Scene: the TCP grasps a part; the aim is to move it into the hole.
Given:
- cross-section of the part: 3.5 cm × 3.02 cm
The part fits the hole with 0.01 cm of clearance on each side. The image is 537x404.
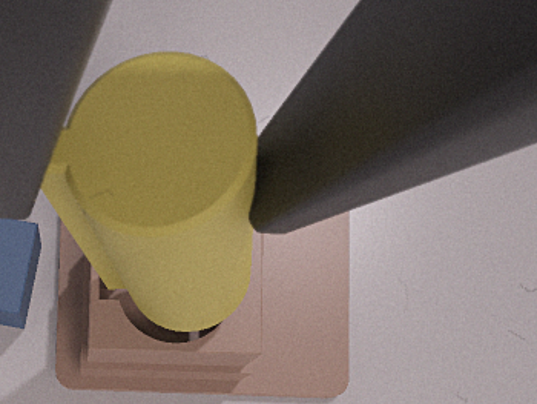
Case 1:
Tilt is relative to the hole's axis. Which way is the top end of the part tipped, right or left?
It's tipped left.

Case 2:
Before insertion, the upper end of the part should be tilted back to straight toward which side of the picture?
Right

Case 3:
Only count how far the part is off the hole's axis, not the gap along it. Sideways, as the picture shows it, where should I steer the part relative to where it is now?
Further left

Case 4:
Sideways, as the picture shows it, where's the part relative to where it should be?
Too far right

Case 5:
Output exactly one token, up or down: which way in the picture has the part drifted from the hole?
up

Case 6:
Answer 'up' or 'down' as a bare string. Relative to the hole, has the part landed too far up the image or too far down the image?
up

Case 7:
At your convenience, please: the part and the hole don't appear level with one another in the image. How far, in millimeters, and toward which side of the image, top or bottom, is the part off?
Toward the top, 1.0 mm
